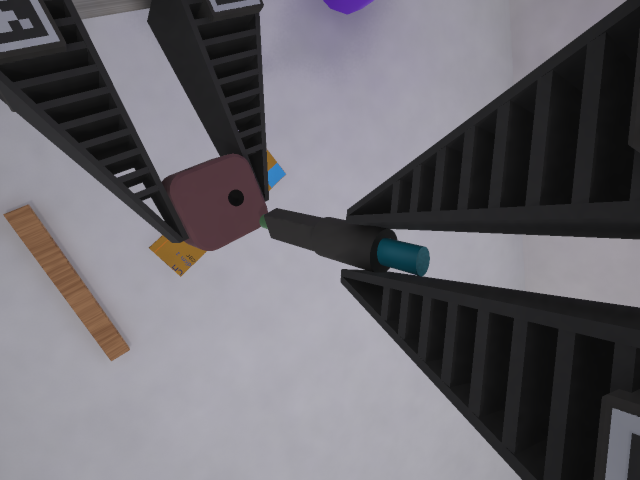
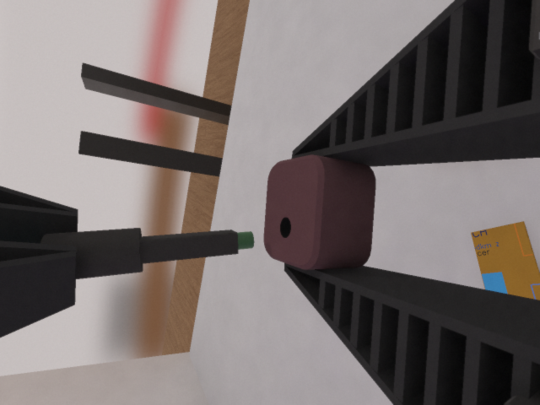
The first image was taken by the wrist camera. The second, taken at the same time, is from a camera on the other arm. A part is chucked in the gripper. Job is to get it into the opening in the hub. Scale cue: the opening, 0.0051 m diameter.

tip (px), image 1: (265, 220)
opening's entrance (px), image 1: (236, 197)
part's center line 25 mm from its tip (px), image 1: (321, 235)
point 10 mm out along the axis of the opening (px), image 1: (249, 197)
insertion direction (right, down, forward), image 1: [-0.56, -0.11, 0.82]
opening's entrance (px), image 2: (285, 227)
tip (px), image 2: (251, 239)
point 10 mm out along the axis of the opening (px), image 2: (247, 226)
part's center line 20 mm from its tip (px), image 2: (171, 246)
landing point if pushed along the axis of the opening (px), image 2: (266, 239)
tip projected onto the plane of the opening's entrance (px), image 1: (259, 220)
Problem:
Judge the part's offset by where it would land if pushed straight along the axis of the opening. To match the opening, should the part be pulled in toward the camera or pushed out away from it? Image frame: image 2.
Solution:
Pulled in
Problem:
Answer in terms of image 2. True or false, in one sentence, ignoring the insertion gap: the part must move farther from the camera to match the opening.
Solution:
False, it must not move farther from the camera.
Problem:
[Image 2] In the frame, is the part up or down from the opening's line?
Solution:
It's down from the line in the frame.
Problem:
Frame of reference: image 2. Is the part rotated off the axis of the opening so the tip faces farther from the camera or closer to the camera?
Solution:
closer
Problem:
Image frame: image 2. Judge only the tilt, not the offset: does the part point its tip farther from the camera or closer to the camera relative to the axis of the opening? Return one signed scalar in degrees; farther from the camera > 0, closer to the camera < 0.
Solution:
-10
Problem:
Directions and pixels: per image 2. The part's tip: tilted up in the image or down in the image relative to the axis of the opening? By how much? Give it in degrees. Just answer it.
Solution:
6 deg up
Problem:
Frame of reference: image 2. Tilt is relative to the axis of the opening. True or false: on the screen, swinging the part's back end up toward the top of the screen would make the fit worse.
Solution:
False
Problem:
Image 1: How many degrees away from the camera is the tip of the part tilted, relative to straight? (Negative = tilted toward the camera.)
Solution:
-11°
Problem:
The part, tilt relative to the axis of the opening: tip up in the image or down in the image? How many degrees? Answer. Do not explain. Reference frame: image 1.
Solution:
5 deg up
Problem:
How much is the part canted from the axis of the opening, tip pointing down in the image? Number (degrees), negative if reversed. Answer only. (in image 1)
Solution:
-5
